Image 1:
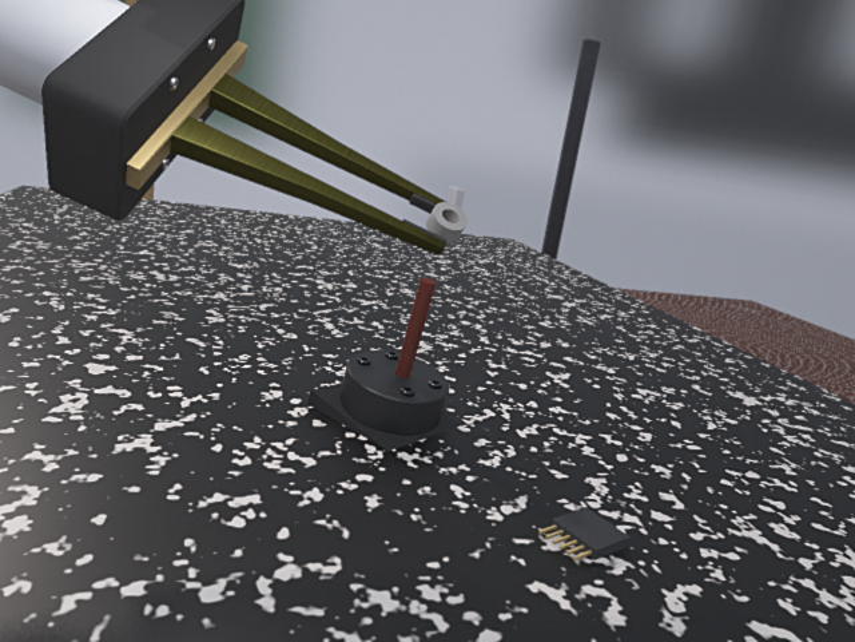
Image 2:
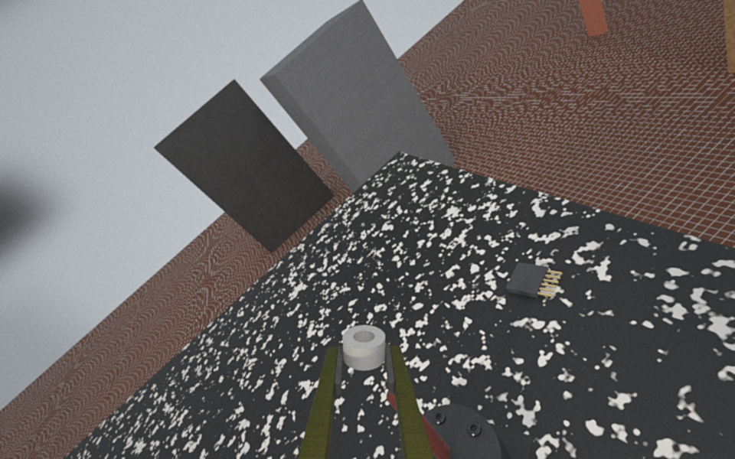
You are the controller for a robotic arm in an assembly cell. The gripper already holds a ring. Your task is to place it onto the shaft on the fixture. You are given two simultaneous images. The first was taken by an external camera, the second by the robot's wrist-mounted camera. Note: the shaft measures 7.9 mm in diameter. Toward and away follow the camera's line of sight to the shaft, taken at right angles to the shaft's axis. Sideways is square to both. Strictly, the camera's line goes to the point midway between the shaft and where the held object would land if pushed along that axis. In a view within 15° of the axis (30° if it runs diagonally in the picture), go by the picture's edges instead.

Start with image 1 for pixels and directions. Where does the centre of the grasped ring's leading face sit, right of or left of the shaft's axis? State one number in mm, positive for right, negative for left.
0.0
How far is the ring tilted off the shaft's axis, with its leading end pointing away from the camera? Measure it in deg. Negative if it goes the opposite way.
30
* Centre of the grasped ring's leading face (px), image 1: [442, 229]
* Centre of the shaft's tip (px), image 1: [428, 280]
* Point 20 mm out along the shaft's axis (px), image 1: [439, 241]
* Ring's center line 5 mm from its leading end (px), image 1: [446, 222]
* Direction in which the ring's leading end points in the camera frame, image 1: [-0.37, 0.55, 0.75]
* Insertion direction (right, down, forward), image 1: [-0.25, 0.90, 0.34]
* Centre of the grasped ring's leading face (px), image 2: [364, 357]
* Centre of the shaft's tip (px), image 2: [394, 393]
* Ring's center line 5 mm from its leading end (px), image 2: [364, 346]
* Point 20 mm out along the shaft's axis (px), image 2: [371, 366]
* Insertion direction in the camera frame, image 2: [0.50, 0.76, 0.42]
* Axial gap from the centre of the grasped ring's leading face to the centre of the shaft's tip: 25.8 mm
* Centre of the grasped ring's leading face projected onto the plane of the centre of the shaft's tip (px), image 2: [394, 393]
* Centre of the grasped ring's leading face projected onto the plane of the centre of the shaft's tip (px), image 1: [428, 280]
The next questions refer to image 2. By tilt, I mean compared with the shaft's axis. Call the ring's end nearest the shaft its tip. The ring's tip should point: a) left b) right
b
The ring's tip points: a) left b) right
a
